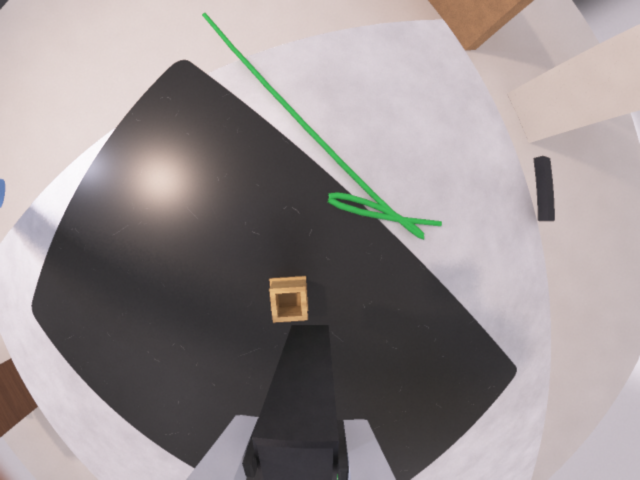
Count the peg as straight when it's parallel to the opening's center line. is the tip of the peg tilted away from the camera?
yes
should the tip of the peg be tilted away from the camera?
no
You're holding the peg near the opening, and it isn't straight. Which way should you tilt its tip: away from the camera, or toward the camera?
toward
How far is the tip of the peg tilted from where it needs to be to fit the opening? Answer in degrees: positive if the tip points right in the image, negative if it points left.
+6°
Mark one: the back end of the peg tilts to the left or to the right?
left
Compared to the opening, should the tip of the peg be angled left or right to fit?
Left.
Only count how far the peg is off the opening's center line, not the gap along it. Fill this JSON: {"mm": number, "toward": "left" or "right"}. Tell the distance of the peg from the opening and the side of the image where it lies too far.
{"mm": 11, "toward": "right"}
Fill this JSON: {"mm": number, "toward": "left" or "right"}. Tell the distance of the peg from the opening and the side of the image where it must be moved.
{"mm": 11, "toward": "left"}
